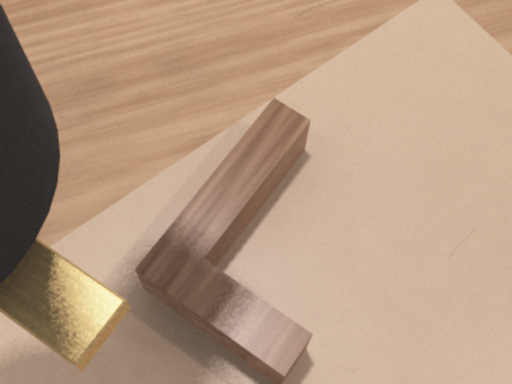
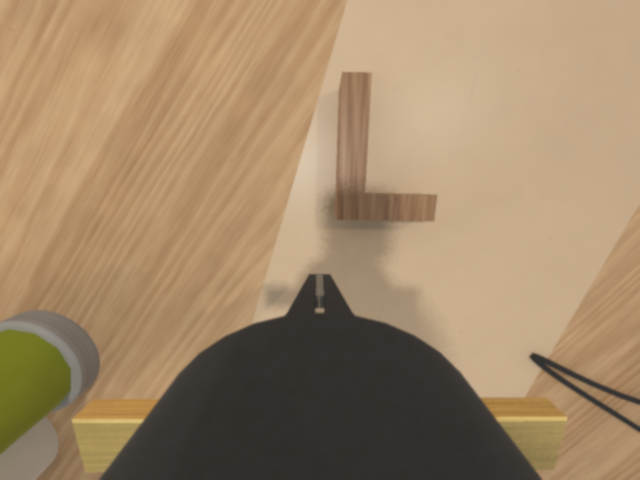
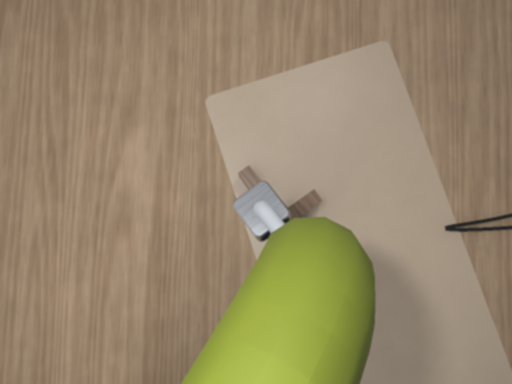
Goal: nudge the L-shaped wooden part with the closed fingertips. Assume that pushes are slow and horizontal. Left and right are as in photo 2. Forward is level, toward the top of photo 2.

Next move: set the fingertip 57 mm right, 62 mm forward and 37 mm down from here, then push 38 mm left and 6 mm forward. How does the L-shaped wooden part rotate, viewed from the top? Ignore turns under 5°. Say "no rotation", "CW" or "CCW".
no rotation
